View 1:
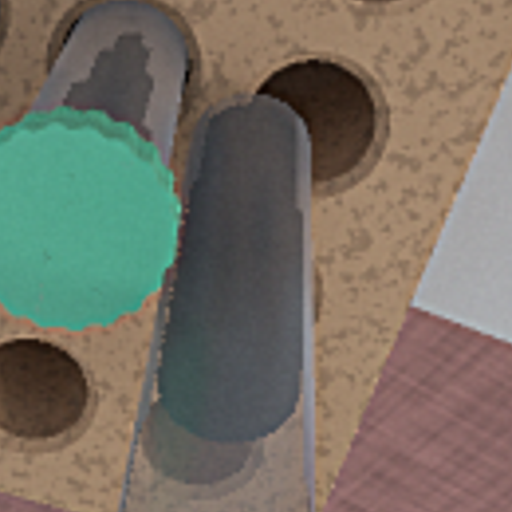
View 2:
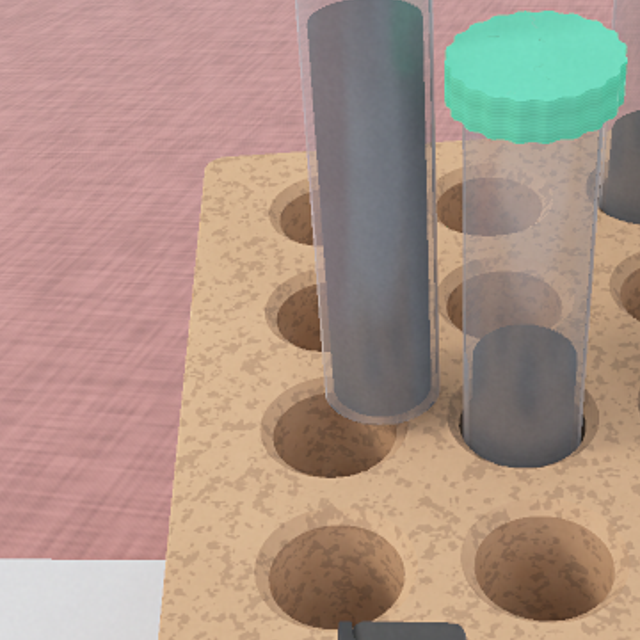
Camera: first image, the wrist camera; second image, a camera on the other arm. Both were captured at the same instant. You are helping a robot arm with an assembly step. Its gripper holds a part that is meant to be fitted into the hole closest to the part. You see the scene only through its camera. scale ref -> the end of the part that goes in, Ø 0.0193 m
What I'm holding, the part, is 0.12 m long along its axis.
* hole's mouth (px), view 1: (311, 126)
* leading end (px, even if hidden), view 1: (250, 147)
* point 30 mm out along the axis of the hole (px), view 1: (321, 194)
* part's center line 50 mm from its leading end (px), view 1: (235, 310)
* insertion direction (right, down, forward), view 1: [0.04, -0.42, 0.91]
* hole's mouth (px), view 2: (333, 425)
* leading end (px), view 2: (382, 393)
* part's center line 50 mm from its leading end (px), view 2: (369, 124)
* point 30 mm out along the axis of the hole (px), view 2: (321, 283)
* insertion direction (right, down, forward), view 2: [0.10, 0.73, 0.67]
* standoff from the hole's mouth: 1 mm
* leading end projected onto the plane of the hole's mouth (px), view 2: (382, 398)
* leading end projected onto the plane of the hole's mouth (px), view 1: (250, 145)

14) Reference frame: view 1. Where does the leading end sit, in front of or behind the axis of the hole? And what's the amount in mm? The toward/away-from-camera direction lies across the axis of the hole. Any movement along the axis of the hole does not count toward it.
behind, 2 mm

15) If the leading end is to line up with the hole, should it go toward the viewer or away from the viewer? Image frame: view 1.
toward

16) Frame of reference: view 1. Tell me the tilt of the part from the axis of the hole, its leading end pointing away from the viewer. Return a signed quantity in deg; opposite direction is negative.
-5

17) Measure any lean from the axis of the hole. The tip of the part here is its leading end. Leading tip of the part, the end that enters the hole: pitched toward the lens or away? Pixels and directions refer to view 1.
Toward the lens

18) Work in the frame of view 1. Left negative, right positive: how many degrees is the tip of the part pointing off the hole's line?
2°

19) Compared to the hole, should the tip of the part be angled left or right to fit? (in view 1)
Left.

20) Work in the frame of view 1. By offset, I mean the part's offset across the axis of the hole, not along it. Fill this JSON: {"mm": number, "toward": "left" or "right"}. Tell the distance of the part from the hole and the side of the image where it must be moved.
{"mm": 10, "toward": "right"}
